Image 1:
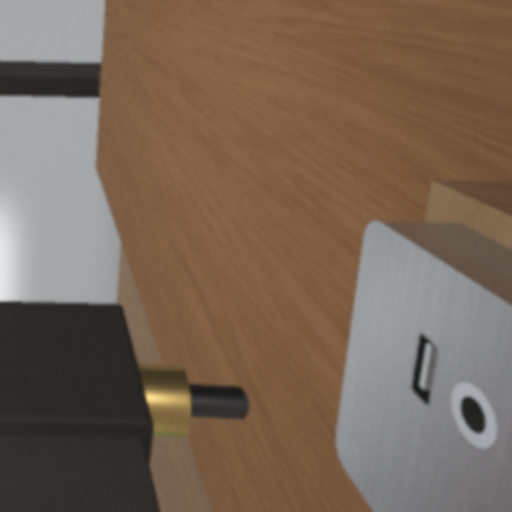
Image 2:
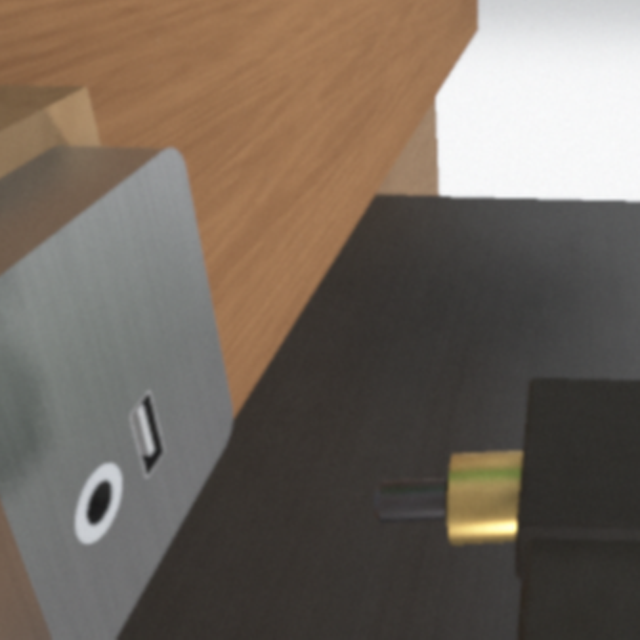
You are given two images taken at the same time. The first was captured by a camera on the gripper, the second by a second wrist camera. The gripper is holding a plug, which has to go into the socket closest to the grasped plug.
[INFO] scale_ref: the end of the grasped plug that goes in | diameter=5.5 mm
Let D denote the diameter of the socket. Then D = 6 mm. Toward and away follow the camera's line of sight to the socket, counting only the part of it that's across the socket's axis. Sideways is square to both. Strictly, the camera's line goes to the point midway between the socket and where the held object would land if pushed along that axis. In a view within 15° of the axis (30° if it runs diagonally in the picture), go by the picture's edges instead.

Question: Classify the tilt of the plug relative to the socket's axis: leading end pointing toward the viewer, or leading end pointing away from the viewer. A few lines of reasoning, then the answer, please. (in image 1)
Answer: Leading end at (245, 402)
10 mm back along its center line: (189, 400)
If it were straight, that would be at (190, 401)
The difference has a component of 1.0 px away from the viewer
At about 1.48 px/mm, that's 1.0 / 1.48 = 0.7 mm
Its back end leans asin(0.7 / 10) = 4° that way, so its leading end points toward the viewer
Answer: Toward
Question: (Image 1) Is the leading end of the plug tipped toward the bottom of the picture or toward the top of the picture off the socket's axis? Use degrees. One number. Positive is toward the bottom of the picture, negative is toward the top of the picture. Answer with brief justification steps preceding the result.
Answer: Leading end at (245, 402)
10 mm back along its center line: (189, 400)
If it were straight, that would be at (190, 401)
The difference has a component of 1.4 px toward the top of the picture
At about 6.2 px/mm, that's 1.4 / 6.2 = 0.2 mm
Its back end leans asin(0.2 / 10) = 1° that way, so its leading end points toward the bottom of the picture
Answer: 1
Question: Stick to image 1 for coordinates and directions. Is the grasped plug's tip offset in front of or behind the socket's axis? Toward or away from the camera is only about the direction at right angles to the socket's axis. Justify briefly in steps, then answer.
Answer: Image 1: leading end at (245, 402), socket at (473, 414)
Image 2: leading end at (376, 501), socket at (99, 502)
Let g be the gap along the axis, d the offset away from image 1's camera, and s the offset downward in image 1
s ≈ -0.9 mm
In image 1 it looks 33.3 mm out along the axis: 0.82 g + 0.57 d = 33.3
In image 2 it looks -1.0 mm across the axis (down is positive): -1.0 d - 0.05 s = -1.0
Solving: g = 39.9 mm, d = 1.0 mm
Answer: Behind
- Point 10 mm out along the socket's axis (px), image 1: (416, 413)
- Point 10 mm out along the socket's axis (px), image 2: (168, 504)
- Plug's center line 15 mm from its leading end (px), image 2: (479, 496)
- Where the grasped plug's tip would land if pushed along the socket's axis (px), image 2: (105, 495)
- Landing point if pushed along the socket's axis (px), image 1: (467, 408)
